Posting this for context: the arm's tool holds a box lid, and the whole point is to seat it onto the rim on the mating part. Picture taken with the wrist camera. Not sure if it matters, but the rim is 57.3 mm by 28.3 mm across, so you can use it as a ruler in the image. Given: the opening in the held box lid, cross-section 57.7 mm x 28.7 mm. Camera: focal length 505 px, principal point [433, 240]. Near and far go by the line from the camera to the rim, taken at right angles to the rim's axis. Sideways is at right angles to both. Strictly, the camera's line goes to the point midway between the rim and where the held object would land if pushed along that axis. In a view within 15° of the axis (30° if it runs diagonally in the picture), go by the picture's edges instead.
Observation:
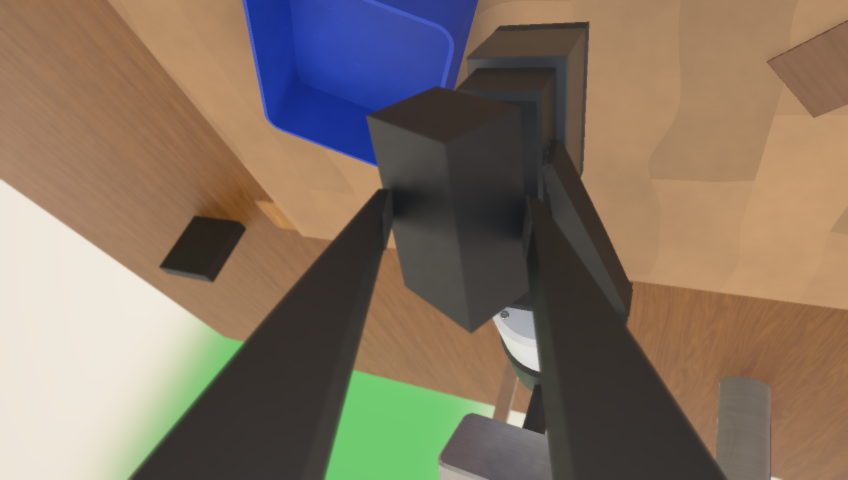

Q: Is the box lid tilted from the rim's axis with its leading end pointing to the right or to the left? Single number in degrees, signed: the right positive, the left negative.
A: +23
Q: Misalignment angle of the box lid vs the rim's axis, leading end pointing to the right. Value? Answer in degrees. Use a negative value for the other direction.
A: +23
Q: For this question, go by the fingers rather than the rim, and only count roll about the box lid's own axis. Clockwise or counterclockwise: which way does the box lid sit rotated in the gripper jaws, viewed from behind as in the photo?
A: Counterclockwise
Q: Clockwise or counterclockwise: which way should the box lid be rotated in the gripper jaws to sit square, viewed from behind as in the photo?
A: Clockwise
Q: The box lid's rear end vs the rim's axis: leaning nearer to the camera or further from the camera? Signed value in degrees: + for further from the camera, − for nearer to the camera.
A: +15
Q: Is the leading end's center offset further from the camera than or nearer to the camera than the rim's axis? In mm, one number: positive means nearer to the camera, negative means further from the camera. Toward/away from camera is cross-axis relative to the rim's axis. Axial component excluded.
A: +3
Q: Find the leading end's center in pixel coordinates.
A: [485, 192]
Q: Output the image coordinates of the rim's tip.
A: [502, 171]
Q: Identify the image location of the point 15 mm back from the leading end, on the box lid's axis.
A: [449, 212]
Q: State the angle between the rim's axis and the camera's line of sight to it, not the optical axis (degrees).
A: 33
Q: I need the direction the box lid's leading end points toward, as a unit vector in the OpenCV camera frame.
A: [0.76, -0.46, 0.46]
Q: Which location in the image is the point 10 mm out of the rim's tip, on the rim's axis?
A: [493, 185]
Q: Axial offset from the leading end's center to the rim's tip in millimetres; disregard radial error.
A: 19 mm
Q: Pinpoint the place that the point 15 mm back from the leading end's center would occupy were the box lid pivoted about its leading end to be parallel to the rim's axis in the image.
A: [469, 217]
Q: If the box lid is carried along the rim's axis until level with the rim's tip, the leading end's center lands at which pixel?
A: [502, 163]
